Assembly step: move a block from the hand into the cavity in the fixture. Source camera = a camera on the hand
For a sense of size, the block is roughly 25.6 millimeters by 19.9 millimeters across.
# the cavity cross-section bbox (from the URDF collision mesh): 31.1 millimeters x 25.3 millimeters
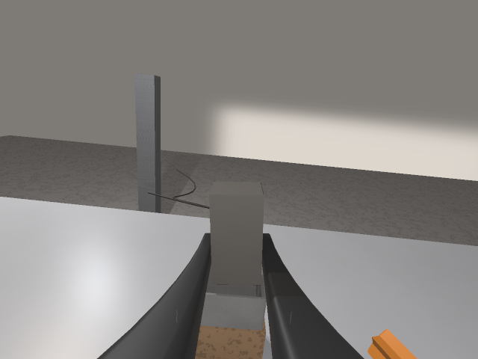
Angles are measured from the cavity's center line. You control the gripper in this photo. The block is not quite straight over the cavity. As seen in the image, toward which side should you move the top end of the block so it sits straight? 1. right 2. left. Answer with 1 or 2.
1

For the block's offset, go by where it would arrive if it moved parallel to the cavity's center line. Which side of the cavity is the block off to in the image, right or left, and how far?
Right, 2 mm
